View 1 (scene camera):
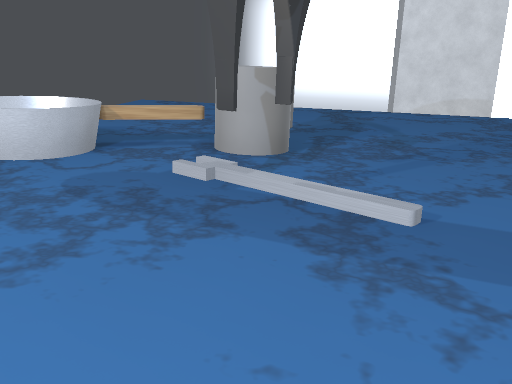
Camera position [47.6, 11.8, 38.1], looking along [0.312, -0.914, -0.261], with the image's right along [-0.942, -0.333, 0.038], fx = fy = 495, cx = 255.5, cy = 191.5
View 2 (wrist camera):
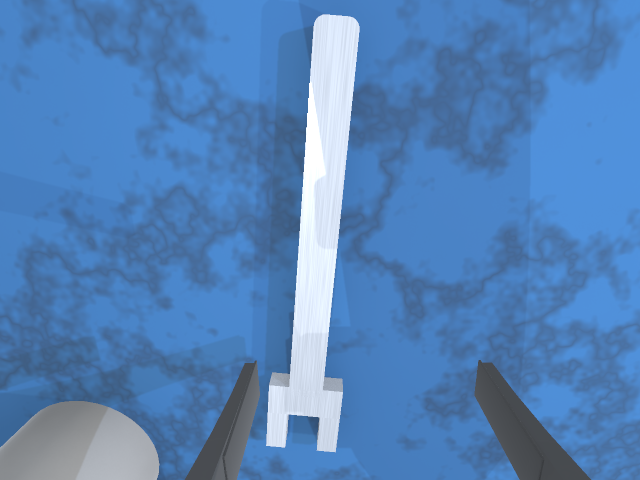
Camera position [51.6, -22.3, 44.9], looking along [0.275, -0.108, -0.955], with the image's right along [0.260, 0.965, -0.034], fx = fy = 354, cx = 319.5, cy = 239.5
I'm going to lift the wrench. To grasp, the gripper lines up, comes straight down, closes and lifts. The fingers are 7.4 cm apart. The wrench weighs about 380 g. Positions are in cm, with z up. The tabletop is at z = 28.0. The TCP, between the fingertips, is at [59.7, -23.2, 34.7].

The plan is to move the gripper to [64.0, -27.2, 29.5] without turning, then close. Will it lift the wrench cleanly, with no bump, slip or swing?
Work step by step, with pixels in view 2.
Open fingertips: [231, 394] and [371, 394]
Their height above the table: 1.5 cm
Way in: clear.
Between the pads: nothing. They close 0.5 cm short of it.
Answer: No
